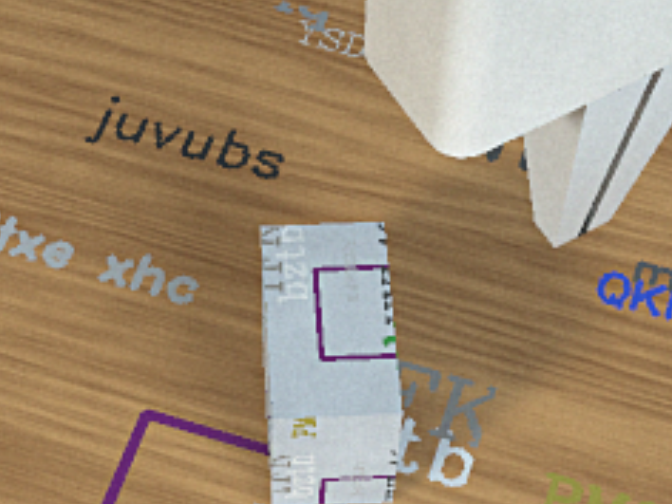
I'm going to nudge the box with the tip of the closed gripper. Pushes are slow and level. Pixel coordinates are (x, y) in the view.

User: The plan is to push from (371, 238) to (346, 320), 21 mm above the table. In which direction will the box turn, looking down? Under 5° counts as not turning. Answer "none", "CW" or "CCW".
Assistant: none
